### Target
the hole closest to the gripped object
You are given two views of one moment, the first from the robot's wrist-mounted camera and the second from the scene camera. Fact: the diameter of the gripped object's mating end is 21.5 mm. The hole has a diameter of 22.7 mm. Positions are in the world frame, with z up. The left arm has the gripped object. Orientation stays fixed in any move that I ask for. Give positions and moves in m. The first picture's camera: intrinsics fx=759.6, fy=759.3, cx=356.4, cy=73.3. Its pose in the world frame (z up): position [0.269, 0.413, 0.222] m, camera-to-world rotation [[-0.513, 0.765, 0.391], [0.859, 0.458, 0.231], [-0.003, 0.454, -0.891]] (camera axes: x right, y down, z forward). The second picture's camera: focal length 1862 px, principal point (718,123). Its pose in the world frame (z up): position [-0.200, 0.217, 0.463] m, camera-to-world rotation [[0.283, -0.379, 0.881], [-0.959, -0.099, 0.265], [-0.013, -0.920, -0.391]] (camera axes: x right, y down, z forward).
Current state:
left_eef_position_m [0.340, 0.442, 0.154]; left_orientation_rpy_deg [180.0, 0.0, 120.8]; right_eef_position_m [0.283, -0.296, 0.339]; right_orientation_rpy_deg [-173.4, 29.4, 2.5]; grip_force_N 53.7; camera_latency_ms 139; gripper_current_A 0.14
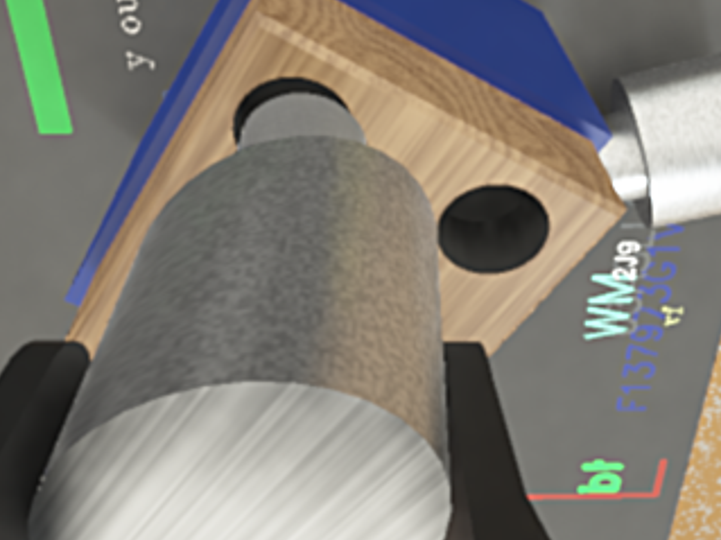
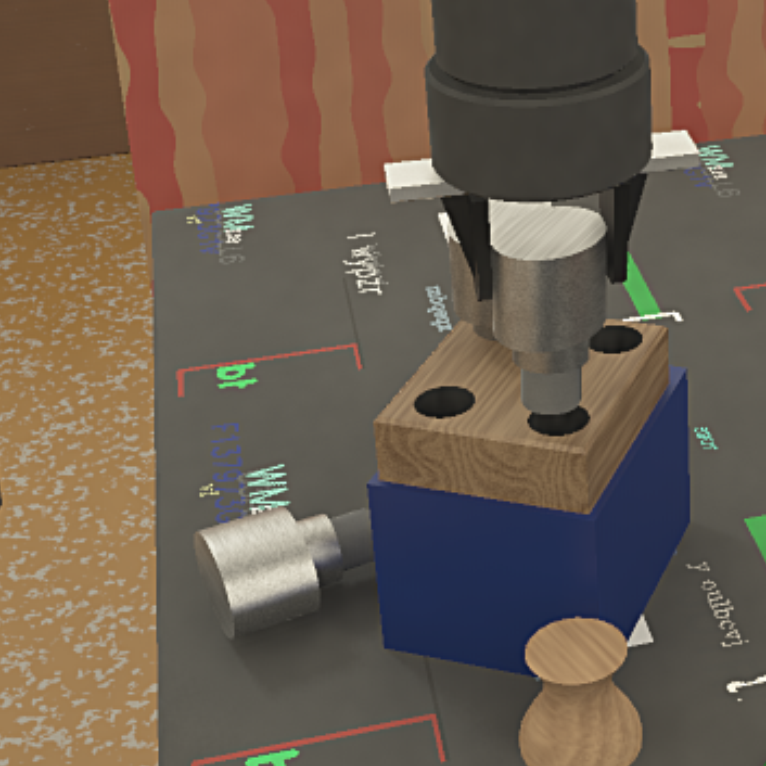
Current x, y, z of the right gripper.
[0.283, -0.296, 0.339]

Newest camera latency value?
139 ms
